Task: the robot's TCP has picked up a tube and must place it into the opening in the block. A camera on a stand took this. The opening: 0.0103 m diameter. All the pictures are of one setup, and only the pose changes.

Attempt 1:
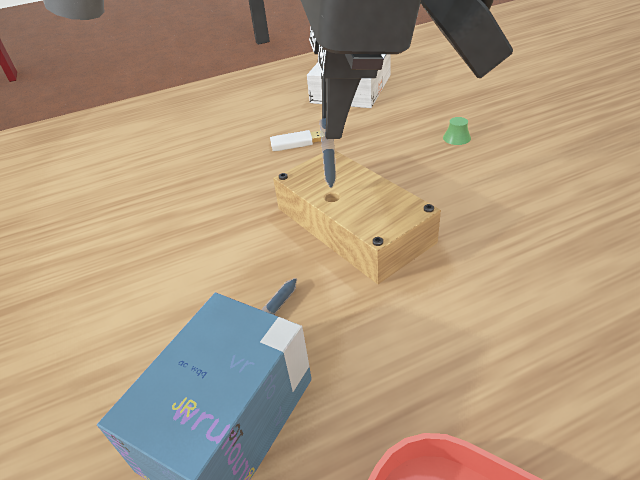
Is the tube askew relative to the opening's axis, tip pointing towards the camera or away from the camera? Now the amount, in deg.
0 degrees
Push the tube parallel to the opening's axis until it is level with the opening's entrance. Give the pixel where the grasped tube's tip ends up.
[332, 196]
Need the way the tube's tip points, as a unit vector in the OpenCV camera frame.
[0.08, 0.74, 0.66]

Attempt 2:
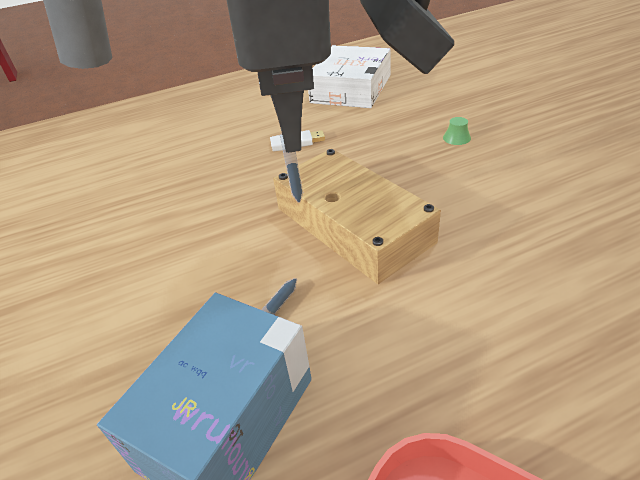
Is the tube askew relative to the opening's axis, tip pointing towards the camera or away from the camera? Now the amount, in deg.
towards, 8 degrees
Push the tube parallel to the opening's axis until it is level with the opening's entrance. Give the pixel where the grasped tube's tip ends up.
[299, 202]
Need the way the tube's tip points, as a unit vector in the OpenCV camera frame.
[0.14, 0.82, 0.56]

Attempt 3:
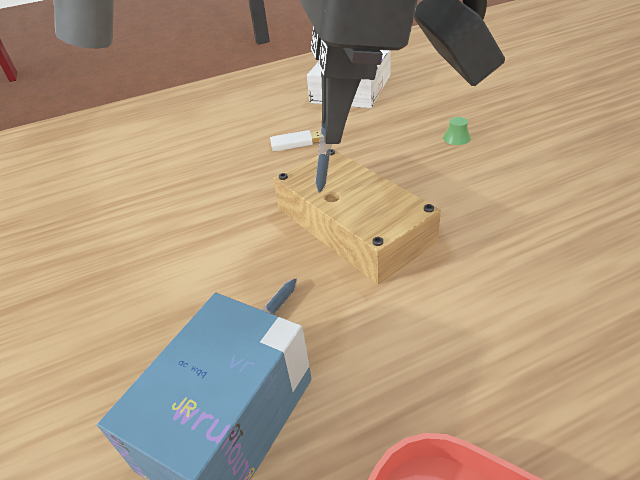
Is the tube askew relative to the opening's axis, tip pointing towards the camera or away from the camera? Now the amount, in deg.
towards, 2 degrees
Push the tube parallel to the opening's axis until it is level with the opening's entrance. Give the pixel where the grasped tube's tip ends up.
[319, 195]
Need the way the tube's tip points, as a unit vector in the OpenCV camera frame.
[-0.11, 0.77, 0.62]

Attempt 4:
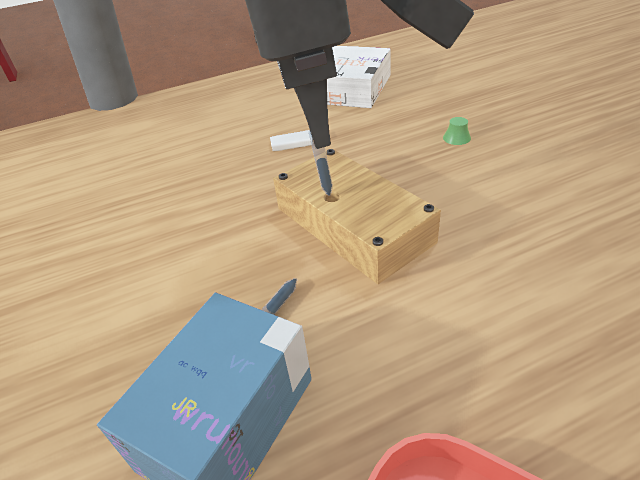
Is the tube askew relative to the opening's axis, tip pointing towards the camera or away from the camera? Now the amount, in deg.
towards, 1 degree
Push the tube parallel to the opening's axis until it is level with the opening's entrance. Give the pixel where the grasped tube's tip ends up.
[329, 196]
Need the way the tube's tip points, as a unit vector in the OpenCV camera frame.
[0.19, 0.74, 0.64]

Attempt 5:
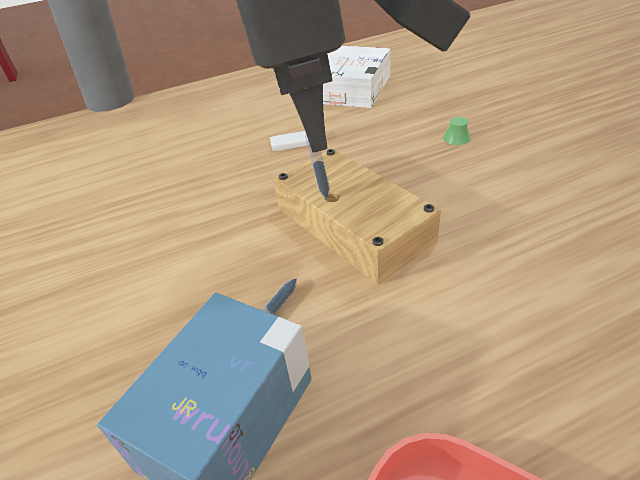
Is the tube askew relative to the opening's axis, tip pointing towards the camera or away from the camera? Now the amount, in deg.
0 degrees
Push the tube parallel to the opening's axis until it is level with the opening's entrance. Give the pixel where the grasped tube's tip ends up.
[326, 198]
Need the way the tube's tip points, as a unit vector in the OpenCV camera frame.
[0.20, 0.73, 0.66]

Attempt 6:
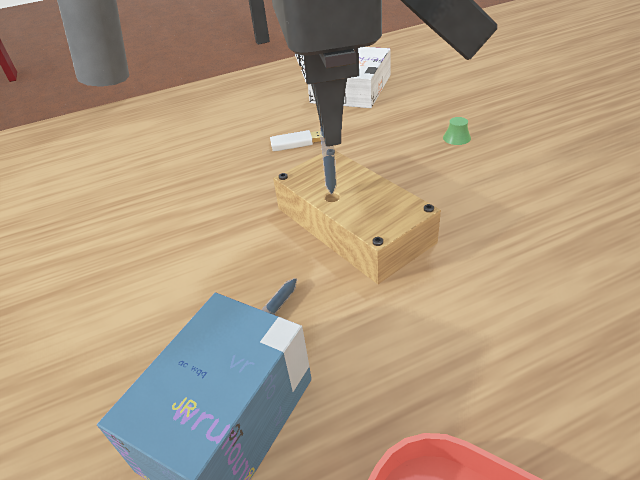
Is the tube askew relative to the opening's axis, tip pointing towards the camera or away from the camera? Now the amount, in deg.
0 degrees
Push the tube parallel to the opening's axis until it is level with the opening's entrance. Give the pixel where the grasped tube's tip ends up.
[332, 196]
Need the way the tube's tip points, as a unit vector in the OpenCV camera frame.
[0.09, 0.74, 0.66]

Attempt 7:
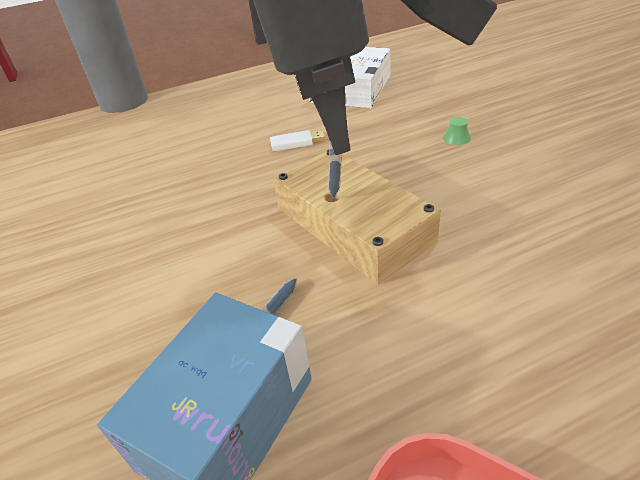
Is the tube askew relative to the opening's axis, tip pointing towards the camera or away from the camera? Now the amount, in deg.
away, 6 degrees
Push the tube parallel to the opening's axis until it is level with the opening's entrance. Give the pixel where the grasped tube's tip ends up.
[333, 200]
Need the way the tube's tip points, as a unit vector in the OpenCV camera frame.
[-0.02, 0.68, 0.74]

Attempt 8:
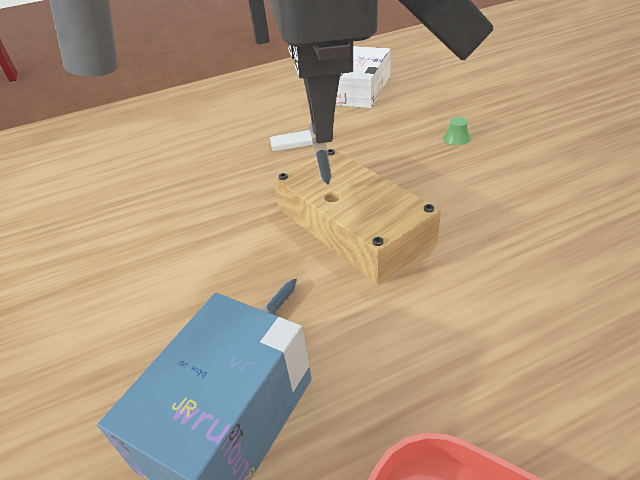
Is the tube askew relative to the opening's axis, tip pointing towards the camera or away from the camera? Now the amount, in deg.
away, 9 degrees
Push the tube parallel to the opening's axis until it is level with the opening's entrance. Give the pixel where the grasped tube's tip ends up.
[328, 193]
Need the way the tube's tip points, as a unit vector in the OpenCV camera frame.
[0.16, 0.61, 0.77]
